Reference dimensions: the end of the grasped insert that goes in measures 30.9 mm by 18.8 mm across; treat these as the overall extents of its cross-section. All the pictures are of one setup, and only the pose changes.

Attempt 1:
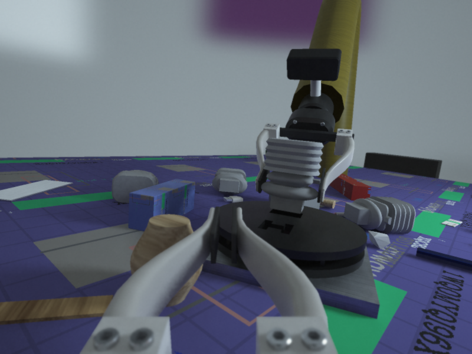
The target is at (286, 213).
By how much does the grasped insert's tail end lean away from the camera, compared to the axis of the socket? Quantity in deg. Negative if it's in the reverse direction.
0

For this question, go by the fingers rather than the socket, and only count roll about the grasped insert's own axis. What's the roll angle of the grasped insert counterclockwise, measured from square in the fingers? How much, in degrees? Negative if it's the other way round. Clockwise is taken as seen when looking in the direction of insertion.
0

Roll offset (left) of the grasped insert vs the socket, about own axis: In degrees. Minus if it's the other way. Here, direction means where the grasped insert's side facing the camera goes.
0

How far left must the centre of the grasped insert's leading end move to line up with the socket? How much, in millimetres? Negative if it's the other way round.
0.0
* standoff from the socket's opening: 4.4 mm

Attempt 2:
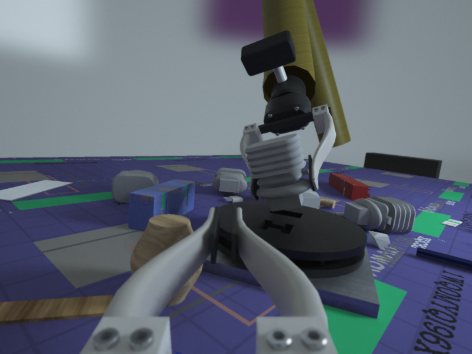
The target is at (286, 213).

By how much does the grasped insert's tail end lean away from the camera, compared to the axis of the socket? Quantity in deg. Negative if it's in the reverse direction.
-7

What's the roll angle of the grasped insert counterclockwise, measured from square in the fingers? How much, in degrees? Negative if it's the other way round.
0

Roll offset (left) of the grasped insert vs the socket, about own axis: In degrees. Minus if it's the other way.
0

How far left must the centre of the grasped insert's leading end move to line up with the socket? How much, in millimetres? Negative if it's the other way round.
0.6
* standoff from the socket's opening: 6.2 mm

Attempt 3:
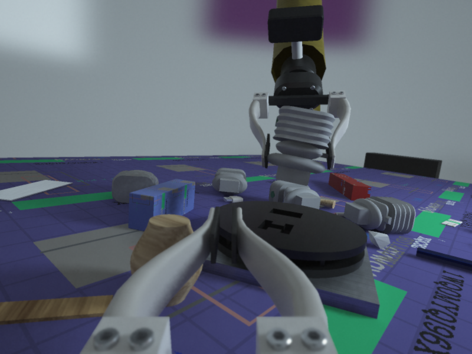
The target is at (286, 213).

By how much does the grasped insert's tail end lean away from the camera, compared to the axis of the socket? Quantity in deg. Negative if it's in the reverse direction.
8

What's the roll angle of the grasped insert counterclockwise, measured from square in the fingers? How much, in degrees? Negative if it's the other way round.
1

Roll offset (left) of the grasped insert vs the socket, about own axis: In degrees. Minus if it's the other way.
-9

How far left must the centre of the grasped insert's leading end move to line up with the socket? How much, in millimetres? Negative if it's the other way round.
0.9
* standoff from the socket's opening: 32.4 mm

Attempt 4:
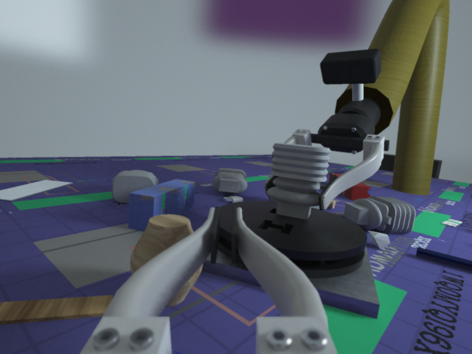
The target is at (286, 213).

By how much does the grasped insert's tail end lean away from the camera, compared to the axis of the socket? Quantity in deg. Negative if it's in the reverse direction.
0

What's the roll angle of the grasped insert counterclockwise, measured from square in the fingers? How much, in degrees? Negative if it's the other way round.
18

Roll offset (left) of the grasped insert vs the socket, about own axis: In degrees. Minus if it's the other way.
1

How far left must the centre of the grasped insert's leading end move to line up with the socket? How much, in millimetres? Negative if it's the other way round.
7.1
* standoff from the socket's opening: 0.2 mm

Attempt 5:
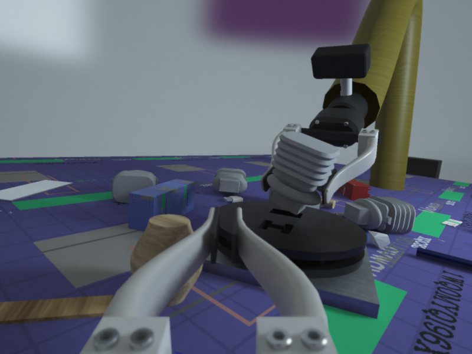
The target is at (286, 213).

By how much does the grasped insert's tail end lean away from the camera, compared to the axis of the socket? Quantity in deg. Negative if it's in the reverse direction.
-14

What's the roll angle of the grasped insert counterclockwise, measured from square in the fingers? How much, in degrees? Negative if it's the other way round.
-1

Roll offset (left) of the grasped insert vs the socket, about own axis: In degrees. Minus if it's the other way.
14

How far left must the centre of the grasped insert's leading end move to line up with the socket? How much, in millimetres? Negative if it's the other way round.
0.0
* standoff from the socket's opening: 8.3 mm

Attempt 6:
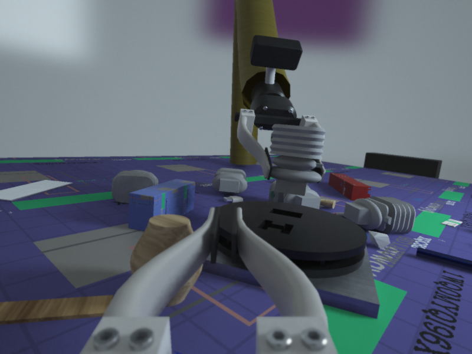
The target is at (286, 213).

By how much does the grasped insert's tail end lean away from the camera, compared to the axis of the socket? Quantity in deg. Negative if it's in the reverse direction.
1

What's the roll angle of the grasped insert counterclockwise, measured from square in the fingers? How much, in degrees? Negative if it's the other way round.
-26

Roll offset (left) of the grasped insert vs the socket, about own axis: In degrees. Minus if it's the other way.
-2

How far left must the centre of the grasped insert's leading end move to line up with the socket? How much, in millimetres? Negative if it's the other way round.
1.9
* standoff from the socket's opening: 18.2 mm

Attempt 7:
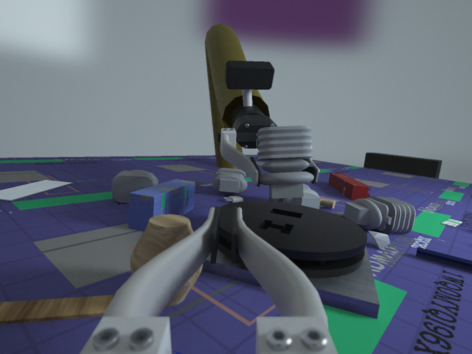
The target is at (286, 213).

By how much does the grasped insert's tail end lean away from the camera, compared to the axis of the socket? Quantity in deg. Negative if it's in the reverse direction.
8

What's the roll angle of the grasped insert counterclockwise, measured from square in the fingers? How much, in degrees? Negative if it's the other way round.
-8

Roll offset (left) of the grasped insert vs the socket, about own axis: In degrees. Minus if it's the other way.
-21

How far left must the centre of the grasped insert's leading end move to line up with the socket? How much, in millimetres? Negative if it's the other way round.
-2.2
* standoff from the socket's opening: 15.6 mm

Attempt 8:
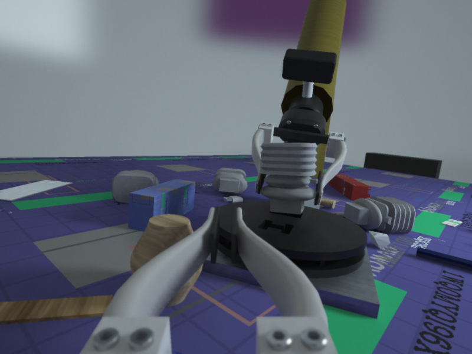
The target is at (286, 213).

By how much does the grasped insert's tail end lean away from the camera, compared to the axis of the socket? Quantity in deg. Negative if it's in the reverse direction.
1

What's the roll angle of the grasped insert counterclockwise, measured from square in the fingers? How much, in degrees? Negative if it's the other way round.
-8

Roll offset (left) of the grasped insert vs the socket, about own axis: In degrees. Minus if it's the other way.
1

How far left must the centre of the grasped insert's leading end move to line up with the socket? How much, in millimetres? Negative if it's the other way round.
0.7
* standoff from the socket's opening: 1.5 mm
